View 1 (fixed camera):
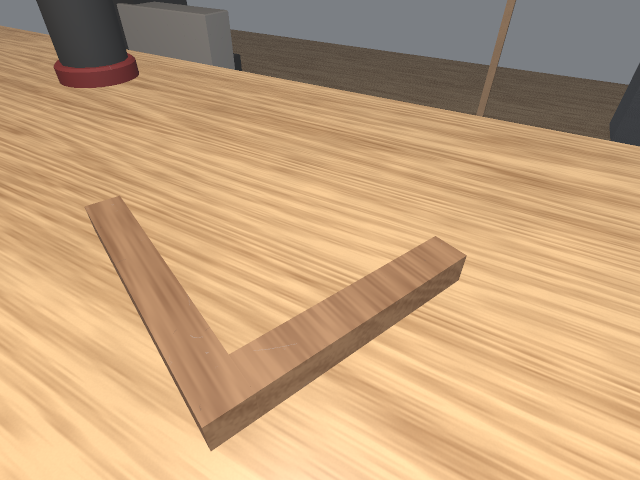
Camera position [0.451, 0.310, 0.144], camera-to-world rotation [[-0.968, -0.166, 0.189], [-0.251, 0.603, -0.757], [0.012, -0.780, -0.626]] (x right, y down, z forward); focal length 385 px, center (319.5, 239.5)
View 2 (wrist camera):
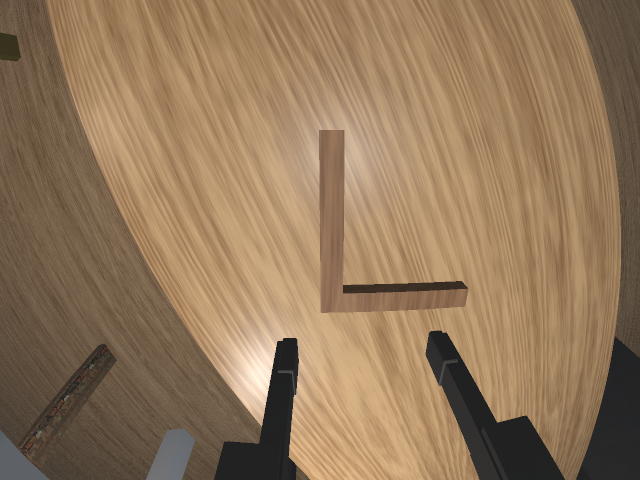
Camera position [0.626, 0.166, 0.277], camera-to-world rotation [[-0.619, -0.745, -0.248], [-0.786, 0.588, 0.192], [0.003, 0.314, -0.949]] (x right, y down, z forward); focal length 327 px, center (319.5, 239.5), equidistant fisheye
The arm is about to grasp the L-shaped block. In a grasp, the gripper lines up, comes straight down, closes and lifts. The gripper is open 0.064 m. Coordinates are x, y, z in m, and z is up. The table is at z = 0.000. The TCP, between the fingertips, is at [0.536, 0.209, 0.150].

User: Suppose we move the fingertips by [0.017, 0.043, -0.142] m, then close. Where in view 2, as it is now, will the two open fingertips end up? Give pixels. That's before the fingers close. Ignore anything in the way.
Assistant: [258, 263] and [329, 262]

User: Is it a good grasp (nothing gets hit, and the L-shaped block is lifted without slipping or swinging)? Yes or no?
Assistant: No
